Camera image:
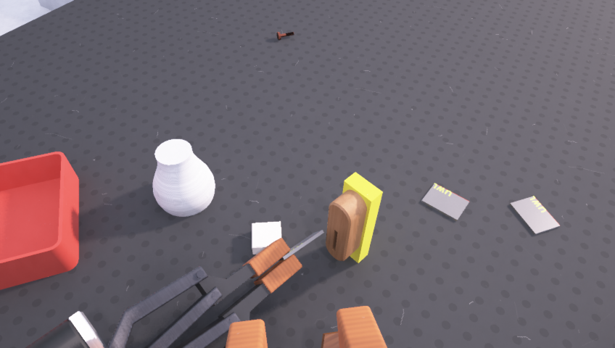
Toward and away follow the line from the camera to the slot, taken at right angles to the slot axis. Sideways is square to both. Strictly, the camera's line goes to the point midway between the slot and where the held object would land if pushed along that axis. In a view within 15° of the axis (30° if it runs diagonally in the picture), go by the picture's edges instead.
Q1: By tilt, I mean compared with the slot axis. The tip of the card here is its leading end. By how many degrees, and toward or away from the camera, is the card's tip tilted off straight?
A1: 9 degrees, toward the camera.

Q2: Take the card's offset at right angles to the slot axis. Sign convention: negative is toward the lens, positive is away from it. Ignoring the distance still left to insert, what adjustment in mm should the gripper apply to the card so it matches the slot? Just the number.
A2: -4

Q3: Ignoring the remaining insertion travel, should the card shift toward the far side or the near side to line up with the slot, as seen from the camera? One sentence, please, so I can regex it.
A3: It should shift toward the near side.

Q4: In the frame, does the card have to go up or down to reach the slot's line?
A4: It has to go down in the frame.

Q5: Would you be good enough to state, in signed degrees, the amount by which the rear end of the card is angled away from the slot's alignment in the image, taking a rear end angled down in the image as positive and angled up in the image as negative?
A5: -5°

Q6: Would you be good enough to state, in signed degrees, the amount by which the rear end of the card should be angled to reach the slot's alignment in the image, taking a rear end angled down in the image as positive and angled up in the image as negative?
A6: +5°
